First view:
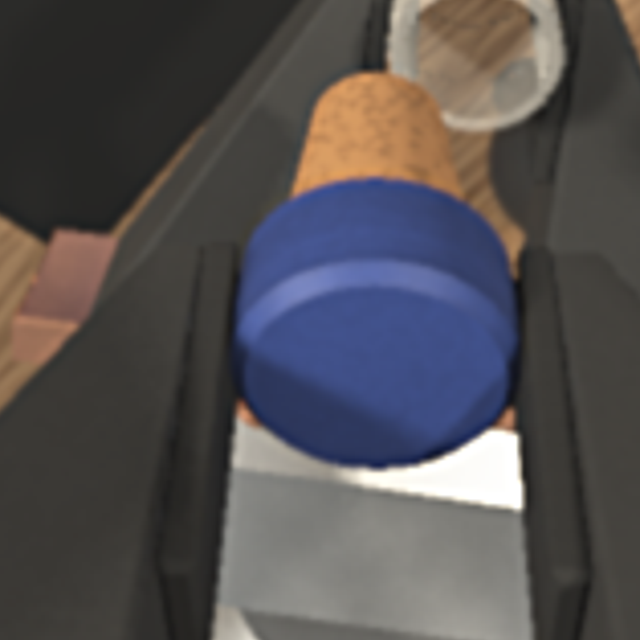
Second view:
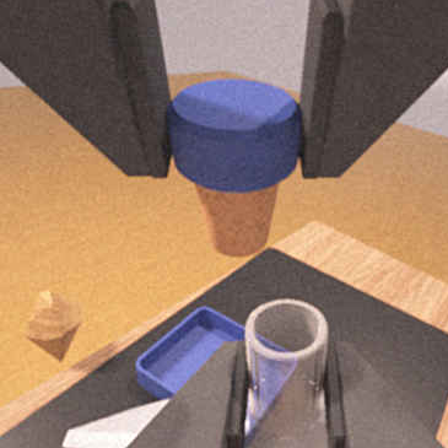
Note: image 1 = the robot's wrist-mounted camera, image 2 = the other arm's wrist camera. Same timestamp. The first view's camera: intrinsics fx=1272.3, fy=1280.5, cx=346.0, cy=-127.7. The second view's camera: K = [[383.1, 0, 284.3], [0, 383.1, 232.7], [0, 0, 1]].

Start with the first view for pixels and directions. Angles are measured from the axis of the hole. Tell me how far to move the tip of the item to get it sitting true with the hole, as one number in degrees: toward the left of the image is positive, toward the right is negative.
-2°
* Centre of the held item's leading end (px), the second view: (239, 236)
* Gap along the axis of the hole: 19.1 mm
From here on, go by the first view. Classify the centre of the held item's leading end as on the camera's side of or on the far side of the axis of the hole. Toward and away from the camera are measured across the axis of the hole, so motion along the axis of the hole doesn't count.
Camera's side
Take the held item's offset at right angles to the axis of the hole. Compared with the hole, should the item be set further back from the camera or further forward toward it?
Further back
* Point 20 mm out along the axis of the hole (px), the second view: (287, 239)
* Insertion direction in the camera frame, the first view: [0.07, -0.31, 0.95]
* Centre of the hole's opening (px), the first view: (476, 55)
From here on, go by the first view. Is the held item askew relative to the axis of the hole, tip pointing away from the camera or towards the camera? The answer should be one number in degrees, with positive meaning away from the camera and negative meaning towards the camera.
-10
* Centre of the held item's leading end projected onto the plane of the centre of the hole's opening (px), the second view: (244, 317)
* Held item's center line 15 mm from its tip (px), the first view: (376, 272)
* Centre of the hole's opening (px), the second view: (286, 326)
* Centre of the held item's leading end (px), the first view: (378, 126)
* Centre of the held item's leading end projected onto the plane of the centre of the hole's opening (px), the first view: (388, 21)
